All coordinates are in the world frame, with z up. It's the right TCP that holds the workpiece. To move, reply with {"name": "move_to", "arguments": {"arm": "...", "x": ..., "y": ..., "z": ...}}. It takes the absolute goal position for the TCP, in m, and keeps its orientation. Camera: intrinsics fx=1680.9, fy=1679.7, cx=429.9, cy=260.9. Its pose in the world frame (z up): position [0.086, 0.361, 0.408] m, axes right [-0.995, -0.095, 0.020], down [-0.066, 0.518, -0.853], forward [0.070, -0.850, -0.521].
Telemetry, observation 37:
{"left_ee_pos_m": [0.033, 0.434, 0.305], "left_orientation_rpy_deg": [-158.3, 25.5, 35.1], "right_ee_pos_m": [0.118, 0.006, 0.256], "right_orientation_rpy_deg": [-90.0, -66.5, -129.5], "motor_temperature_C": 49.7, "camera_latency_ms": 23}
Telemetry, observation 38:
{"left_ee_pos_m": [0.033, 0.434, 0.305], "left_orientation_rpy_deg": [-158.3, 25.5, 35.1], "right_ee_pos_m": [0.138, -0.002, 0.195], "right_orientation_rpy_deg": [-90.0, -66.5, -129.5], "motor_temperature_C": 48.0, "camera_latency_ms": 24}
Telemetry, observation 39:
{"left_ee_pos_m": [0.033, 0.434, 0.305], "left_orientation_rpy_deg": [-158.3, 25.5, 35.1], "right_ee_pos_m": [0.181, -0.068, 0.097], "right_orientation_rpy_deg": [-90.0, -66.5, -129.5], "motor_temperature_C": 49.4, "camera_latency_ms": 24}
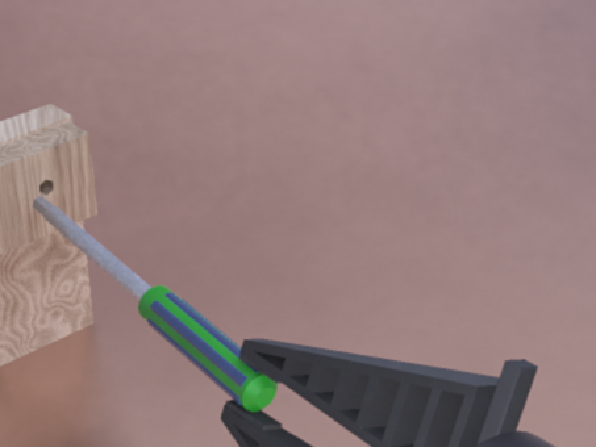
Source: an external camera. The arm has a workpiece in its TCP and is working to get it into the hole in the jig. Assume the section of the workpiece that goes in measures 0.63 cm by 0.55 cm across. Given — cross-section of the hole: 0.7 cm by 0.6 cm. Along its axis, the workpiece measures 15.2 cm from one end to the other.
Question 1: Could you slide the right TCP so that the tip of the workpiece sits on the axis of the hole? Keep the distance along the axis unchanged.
{"name": "move_to", "arguments": {"arm": "right", "x": 0.178, "y": -0.072, "z": 0.101}}
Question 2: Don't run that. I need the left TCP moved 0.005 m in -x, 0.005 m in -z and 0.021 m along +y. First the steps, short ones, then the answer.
Now at [0.033, 0.434, 0.305]
Move by [-0.005, 0.021, -0.005]
x: 0.033 - 0.005 = 0.028
y: 0.434 + 0.021 = 0.455
z: 0.305 - 0.005 = 0.300
So: {"name": "move_to", "arguments": {"arm": "left", "x": 0.028, "y": 0.455, "z": 0.300}}
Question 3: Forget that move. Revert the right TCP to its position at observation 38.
{"name": "move_to", "arguments": {"arm": "right", "x": 0.138, "y": -0.002, "z": 0.195}}
